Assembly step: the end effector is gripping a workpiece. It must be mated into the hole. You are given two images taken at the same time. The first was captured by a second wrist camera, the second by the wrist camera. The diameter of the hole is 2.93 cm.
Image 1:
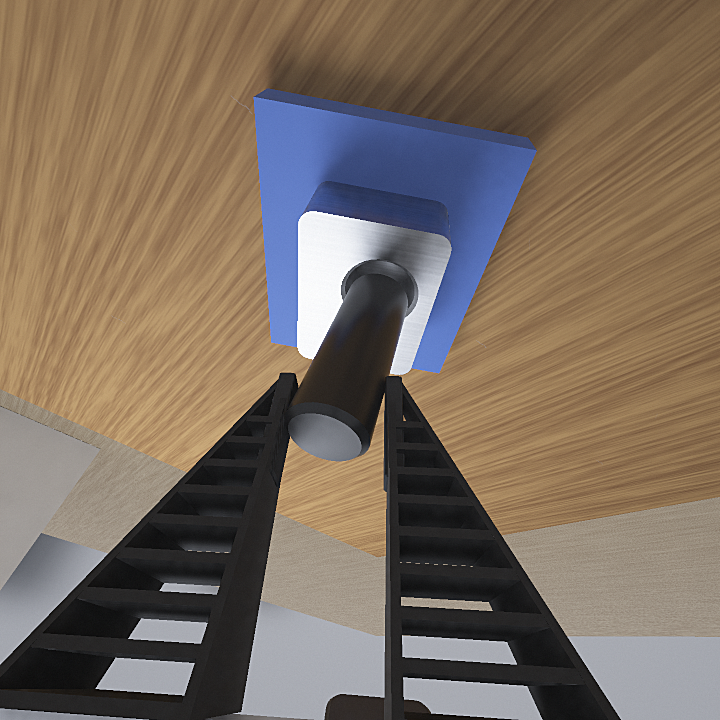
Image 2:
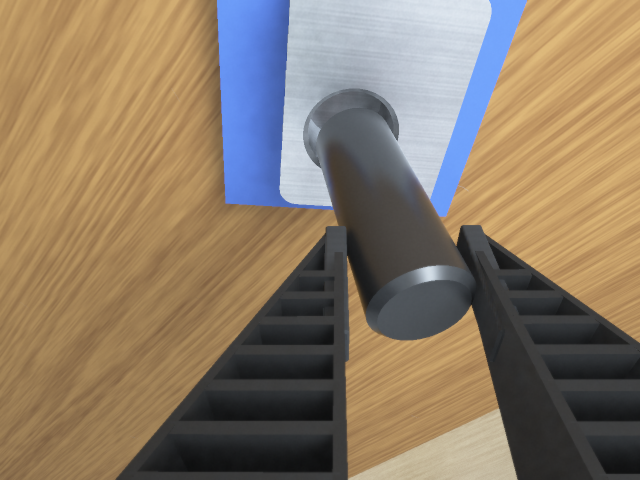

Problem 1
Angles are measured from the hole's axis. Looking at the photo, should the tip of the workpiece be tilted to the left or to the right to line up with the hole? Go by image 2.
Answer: To the right.
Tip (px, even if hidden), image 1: (378, 298)
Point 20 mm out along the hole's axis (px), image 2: (357, 167)
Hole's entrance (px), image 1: (379, 294)
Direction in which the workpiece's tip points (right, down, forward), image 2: [-0.18, -0.68, 0.71]
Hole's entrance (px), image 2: (351, 135)
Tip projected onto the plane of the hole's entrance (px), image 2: (351, 135)
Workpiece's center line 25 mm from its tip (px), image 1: (364, 335)
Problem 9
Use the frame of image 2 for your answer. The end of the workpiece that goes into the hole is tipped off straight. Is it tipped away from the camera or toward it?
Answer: toward
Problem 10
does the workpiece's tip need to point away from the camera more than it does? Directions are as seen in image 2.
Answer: yes
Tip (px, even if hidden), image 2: (352, 139)
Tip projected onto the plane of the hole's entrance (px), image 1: (379, 294)
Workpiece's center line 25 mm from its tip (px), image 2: (370, 184)
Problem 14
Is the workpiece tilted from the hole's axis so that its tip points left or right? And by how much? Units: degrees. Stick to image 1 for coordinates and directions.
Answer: Right, 7.0°
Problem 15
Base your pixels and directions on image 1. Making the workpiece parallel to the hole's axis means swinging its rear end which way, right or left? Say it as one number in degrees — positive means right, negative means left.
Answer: 7.0
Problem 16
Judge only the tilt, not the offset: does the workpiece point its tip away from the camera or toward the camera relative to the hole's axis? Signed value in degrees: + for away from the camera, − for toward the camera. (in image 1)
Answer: 2.2
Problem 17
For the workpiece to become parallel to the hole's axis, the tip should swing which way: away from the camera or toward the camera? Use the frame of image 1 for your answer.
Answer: Toward
